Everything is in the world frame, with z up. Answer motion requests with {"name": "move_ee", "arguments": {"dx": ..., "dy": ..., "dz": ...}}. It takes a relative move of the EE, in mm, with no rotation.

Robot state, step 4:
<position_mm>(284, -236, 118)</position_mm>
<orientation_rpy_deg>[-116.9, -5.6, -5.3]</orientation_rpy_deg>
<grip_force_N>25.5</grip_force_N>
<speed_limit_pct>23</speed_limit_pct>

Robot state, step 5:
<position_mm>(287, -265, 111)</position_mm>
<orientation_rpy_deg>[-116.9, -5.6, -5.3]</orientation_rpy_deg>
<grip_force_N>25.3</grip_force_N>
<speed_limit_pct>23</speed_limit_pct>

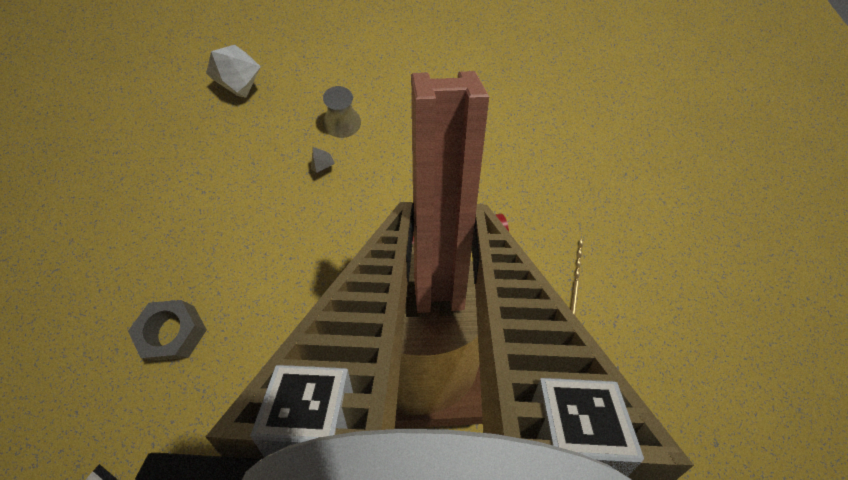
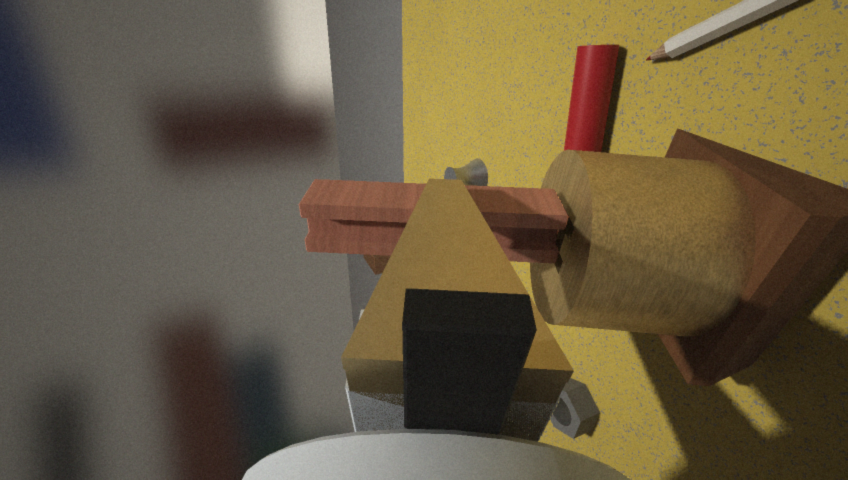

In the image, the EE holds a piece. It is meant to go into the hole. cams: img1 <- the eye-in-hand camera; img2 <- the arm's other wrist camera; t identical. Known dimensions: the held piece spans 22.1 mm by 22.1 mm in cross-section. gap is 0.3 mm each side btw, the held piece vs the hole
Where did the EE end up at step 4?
(284, -236, 118)
